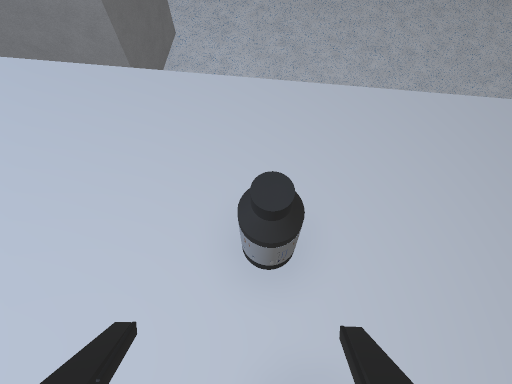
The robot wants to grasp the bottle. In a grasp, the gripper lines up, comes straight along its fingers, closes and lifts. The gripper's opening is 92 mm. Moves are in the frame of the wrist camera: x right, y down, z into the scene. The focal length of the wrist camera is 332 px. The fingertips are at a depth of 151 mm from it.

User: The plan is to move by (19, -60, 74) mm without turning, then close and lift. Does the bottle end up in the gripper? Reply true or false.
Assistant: true
